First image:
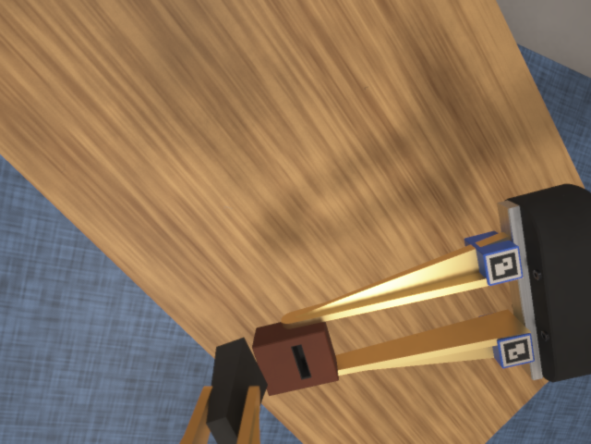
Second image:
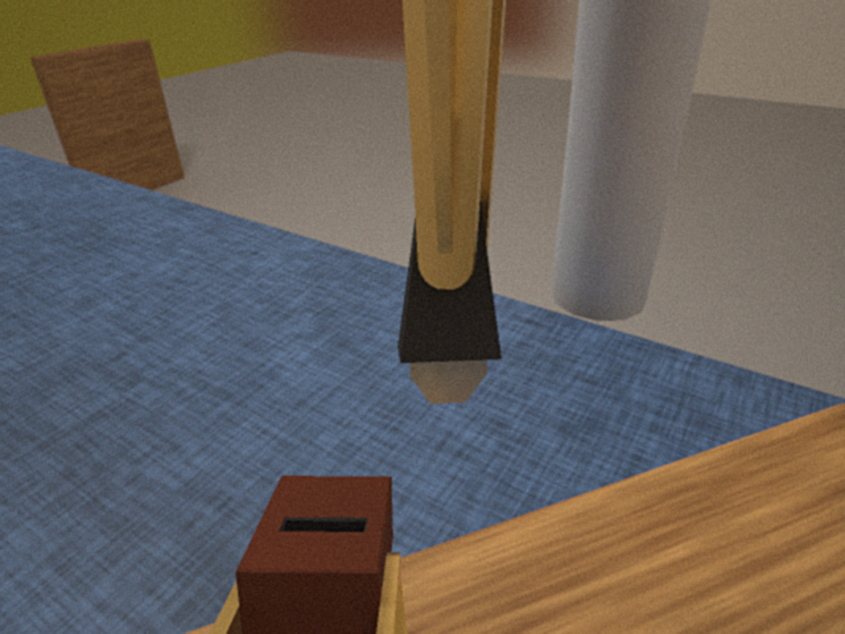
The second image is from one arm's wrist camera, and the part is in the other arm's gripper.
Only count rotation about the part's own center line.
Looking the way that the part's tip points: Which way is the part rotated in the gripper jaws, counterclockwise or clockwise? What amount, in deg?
counterclockwise, 21°
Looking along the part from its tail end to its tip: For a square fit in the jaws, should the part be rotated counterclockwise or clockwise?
clockwise
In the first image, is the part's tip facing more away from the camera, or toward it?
away
